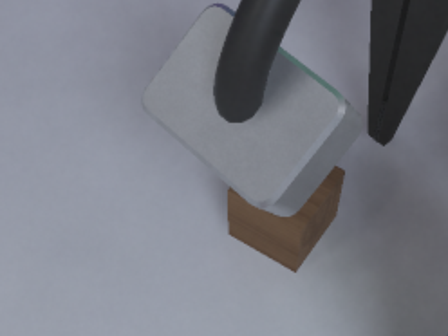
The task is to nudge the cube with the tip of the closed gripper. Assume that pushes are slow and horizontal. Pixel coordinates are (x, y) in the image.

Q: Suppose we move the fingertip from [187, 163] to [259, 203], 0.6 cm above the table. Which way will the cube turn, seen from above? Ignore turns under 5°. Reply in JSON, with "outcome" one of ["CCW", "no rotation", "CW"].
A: {"outcome": "no rotation"}
